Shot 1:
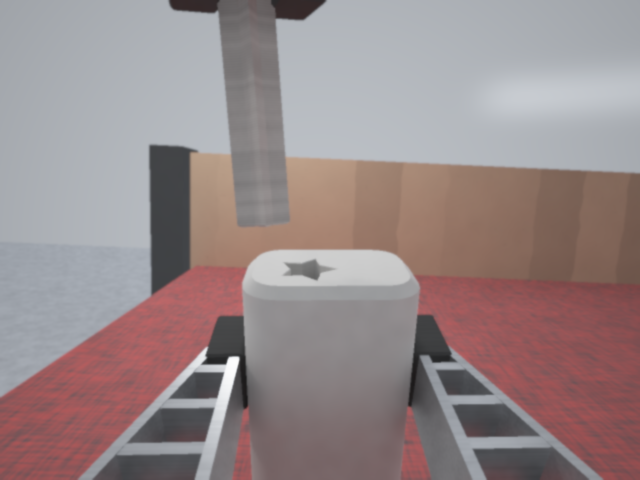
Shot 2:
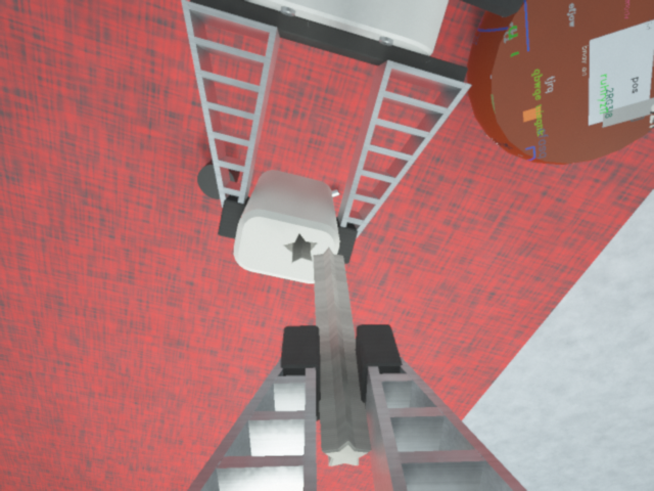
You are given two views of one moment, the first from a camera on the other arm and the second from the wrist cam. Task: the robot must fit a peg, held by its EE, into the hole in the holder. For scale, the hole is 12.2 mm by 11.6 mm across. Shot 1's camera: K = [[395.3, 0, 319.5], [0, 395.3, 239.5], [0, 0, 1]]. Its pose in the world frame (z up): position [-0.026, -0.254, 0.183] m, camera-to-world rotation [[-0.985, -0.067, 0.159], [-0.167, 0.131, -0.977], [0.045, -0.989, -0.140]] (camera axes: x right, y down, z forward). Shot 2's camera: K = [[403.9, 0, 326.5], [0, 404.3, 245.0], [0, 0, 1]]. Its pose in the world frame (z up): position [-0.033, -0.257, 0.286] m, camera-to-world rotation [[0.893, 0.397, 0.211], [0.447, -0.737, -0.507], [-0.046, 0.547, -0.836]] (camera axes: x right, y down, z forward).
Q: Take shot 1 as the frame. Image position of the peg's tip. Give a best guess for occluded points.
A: [263, 225]
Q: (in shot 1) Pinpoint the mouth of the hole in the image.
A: [307, 268]
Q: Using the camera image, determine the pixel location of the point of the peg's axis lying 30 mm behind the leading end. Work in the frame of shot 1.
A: [250, 65]
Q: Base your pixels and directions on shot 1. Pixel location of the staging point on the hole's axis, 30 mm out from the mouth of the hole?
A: [307, 123]
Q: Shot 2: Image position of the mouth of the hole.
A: [300, 249]
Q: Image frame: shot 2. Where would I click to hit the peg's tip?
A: [327, 258]
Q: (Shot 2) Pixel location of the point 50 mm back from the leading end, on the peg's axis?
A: [339, 387]
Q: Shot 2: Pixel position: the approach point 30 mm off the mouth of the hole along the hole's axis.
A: [298, 292]
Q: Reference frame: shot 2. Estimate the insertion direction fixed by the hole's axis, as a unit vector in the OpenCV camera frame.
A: [-0.03, -0.41, 0.91]
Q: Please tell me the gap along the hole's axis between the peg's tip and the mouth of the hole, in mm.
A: 10.7 mm
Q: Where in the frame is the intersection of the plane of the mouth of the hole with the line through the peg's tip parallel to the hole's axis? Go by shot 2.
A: [326, 245]
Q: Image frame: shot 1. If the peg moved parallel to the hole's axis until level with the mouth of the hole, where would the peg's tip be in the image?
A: [265, 275]
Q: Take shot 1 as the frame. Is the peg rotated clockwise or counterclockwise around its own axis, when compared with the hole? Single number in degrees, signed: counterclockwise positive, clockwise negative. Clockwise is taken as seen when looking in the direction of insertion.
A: -7
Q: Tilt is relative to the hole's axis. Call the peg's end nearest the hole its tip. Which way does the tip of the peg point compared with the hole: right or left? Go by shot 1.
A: Right
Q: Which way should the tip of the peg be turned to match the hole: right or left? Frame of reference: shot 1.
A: Left
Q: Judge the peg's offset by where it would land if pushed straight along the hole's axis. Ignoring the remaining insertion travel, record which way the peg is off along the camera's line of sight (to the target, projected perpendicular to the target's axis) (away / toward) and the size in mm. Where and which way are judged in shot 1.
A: Toward, 3.2 mm
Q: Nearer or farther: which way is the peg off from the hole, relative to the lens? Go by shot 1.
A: Nearer
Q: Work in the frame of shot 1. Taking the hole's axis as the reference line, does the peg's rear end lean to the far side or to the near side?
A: Far side
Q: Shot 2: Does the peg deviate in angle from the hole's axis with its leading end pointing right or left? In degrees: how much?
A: Left, 1 deg
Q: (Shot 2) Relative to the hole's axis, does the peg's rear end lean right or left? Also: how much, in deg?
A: Right, 1 deg
